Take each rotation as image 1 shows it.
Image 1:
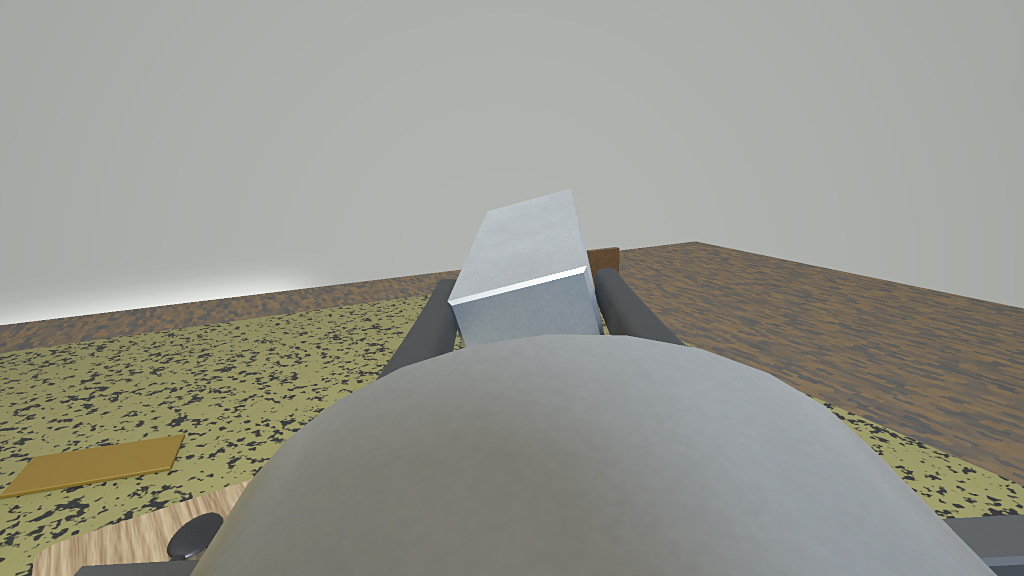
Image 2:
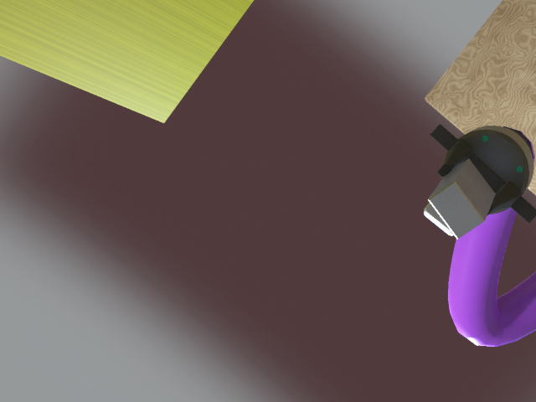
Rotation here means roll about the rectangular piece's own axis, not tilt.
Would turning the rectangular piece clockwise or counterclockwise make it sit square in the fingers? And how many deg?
clockwise, 12°

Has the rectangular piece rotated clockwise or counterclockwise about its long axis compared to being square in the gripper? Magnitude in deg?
counterclockwise, 12°
